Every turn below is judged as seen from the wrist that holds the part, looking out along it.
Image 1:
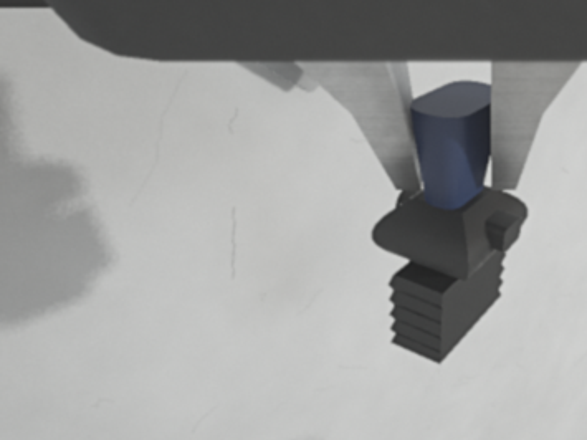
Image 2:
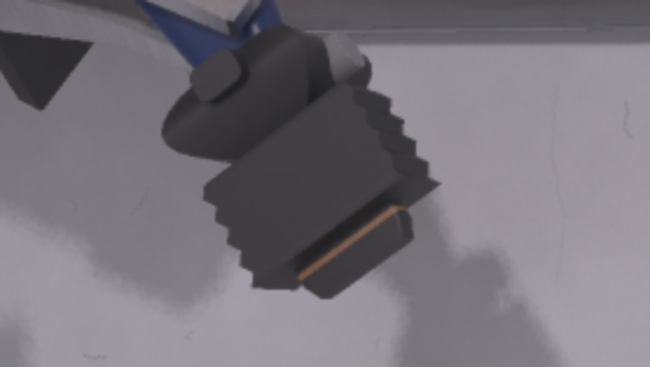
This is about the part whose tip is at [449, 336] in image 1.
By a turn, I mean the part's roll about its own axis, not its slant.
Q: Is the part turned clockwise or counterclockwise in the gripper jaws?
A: Clockwise

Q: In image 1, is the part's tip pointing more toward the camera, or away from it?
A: Away
